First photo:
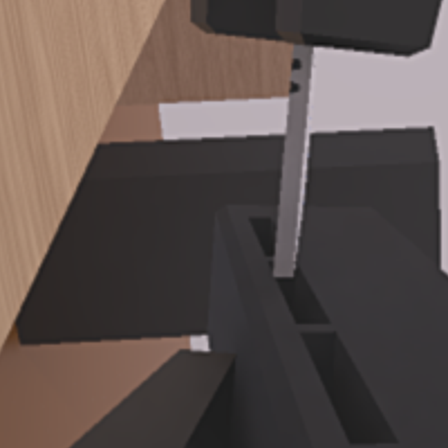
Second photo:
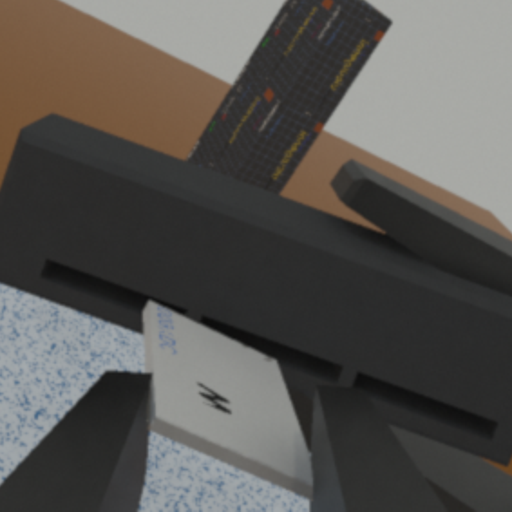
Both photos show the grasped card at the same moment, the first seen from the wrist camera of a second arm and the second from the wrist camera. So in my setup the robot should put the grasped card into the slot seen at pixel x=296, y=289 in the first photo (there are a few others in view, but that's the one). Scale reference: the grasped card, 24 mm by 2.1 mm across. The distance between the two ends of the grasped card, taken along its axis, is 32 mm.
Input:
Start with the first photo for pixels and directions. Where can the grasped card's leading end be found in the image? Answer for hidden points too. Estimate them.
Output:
(289, 234)
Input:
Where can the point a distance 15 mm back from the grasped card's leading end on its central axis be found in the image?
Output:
(300, 111)
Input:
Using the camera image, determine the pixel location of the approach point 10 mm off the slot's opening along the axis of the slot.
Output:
(302, 195)
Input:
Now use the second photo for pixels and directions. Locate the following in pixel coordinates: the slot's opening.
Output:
(269, 349)
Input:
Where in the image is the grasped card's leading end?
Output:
(210, 336)
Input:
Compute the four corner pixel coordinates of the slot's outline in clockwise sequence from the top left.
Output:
(202, 314), (343, 366), (336, 384), (195, 333)
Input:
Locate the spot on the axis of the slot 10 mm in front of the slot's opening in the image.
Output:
(269, 378)
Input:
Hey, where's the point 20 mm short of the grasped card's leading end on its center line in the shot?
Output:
(225, 405)
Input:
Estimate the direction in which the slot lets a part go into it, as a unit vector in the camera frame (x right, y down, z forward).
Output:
[0.02, -0.07, 1.00]
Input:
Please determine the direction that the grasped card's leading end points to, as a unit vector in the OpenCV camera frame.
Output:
[-0.16, -0.14, 0.98]
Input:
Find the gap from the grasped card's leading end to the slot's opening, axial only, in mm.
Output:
3.7
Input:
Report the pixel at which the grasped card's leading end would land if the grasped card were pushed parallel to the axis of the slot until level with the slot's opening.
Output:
(212, 326)
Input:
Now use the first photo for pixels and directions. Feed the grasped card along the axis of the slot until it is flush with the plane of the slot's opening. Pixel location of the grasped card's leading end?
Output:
(287, 266)
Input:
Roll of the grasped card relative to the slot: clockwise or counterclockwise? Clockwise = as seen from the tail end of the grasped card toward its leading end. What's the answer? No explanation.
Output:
Clockwise
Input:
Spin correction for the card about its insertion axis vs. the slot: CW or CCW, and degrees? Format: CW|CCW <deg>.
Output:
CCW 10
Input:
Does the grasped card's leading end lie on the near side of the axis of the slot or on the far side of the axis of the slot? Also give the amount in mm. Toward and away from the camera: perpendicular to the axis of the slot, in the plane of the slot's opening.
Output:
10.3 mm to the far side
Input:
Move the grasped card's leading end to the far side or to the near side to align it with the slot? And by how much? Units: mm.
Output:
10.3 mm to the near side
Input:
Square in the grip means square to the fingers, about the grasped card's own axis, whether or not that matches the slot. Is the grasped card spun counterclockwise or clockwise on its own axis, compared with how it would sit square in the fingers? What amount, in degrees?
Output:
26° clockwise
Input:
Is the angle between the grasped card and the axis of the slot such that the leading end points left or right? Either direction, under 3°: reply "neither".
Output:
neither
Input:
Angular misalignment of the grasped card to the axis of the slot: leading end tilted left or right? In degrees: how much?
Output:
1° left
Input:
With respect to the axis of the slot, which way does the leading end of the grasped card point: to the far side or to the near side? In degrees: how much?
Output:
11° to the far side
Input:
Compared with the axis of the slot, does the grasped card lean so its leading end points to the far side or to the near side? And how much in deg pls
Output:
11° to the far side
